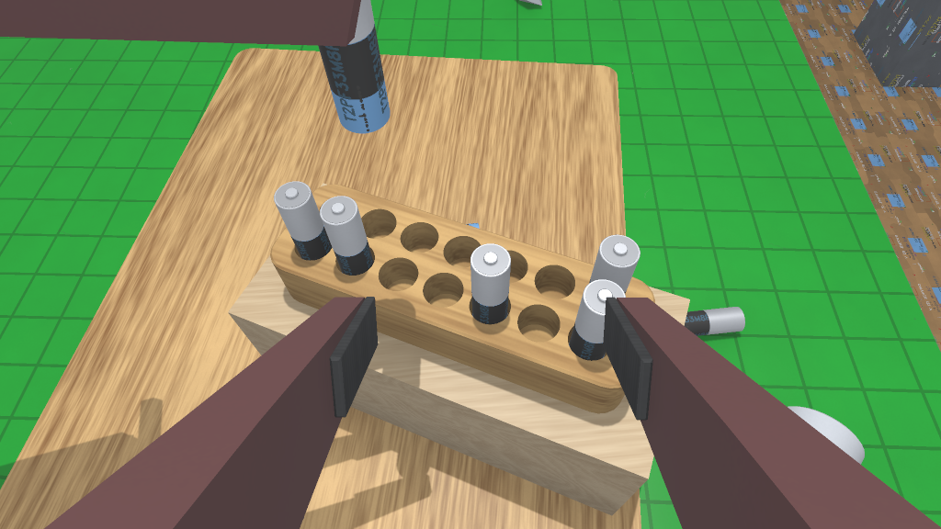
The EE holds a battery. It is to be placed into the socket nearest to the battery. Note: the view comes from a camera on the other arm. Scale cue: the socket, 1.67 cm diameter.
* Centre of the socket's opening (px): [398, 274]
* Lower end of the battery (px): [364, 115]
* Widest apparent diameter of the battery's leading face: 51 px
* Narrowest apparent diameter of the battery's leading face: 37 px
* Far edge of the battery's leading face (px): [360, 98]
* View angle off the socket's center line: 34 deg
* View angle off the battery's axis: 46 deg
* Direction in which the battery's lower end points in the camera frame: [0.01, 0.50, 0.87]
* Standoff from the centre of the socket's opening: 88.9 mm
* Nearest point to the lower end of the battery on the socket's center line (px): [358, 105]
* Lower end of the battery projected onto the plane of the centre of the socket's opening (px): [403, 283]
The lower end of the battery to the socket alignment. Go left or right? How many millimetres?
1.1 mm left
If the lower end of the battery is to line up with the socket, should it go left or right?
Left
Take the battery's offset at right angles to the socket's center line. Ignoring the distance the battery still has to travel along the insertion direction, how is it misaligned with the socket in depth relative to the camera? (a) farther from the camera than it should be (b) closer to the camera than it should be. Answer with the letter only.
b
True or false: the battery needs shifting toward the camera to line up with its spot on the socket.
False
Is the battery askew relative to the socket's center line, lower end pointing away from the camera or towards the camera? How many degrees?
4 deg away
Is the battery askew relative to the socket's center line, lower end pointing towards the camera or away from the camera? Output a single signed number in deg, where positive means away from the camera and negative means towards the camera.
4
